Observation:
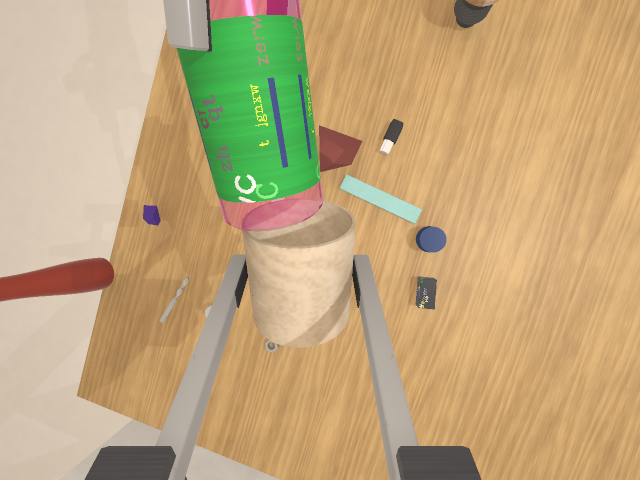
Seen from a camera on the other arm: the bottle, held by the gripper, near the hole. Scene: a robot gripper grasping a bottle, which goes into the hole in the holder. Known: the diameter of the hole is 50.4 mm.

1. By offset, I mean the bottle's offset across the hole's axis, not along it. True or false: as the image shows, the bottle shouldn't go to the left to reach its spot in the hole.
True
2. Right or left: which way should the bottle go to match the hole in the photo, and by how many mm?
Right, 11.2 mm
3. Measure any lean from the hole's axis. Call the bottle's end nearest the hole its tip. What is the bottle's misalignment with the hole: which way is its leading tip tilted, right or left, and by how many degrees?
Right, 7 degrees
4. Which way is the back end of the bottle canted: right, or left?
It's canted left.
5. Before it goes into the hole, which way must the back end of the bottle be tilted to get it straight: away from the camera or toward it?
The back end must be tilted 3° toward the camera.
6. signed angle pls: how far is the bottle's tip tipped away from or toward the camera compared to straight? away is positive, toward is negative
-3°
